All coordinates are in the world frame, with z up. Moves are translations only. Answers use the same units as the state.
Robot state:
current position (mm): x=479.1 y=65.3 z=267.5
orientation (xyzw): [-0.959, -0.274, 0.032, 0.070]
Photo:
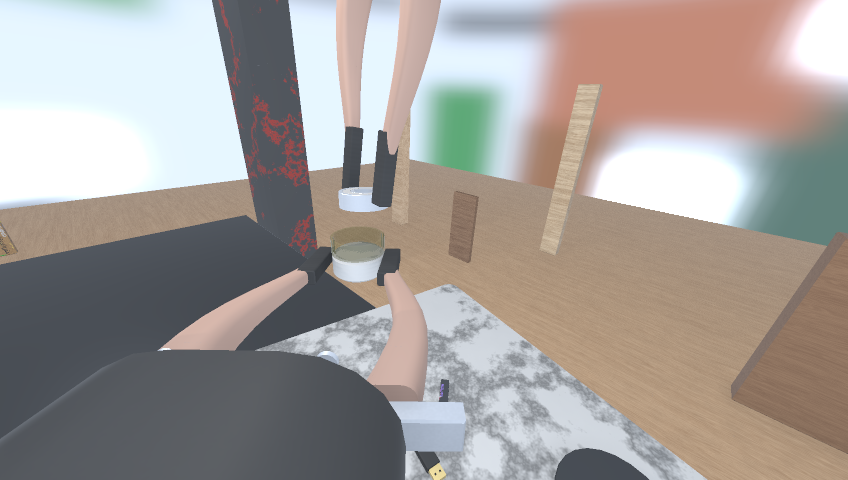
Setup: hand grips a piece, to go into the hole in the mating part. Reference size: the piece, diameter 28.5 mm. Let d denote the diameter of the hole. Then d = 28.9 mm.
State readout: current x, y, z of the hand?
x=479.1 y=65.3 z=267.5
